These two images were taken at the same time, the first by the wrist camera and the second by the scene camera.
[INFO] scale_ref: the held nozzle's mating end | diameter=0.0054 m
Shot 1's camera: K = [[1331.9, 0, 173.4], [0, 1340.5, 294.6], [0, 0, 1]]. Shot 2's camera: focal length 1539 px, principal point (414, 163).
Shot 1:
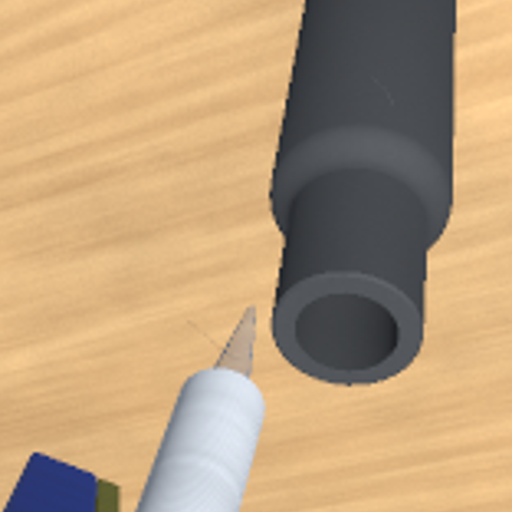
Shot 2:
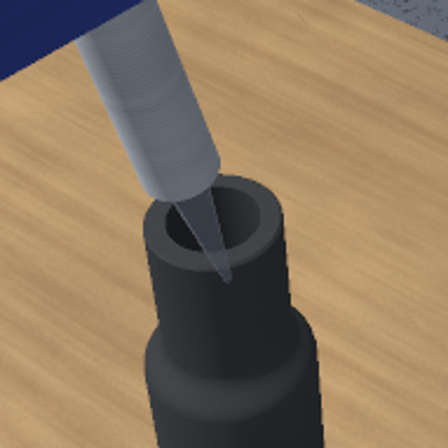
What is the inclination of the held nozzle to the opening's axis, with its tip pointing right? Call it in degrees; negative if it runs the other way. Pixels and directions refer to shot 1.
3
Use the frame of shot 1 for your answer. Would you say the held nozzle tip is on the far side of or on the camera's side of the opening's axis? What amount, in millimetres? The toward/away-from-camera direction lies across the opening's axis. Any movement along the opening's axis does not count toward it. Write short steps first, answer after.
Shot 1: tip at (252, 308), opening at (346, 332)
Shot 2: tip at (228, 279), opening at (212, 218)
Let g be the gap along the axis, d the offset away from shot 1's camera, and s the offset to the right in shot 1
s ≈ -11.8 mm
In shot 1 it looks -1.7 mm out along the axis: 0.67 g + 0.74 d + 0.04 s = -1.7
In shot 2 it looks 0.9 mm across the axis (right is positive): 0.97 d - 0.24 s = 0.9
Solving: g = 0.4 mm, d = -2.0 mm
=> 2.0 mm to the camera's side
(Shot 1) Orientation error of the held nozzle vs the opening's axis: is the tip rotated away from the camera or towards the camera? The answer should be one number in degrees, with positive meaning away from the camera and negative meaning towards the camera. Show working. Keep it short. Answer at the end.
If it were straight, the held nozzle would be seen about 42° from end-on
It's seen about 31° from end-on
Its rear end leans 42 - 31 = 11° towards the camera, so its tip points away from the camera
=> 11
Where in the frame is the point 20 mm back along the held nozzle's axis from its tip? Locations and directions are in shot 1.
(224, 397)
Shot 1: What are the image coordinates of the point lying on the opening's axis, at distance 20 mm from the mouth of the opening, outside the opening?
(334, 452)
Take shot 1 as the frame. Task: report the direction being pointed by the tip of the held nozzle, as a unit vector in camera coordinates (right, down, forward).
[0.21, -0.48, 0.85]
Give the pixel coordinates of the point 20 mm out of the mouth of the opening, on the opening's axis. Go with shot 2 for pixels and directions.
(197, 102)
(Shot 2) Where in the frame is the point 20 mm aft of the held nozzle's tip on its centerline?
(184, 179)
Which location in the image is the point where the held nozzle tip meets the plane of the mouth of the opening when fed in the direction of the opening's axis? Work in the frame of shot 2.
(228, 281)
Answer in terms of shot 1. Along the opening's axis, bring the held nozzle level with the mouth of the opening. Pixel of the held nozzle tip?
(252, 307)
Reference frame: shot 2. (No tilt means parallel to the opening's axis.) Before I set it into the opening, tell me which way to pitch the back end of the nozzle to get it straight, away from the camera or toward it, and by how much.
Away from the camera by 6°
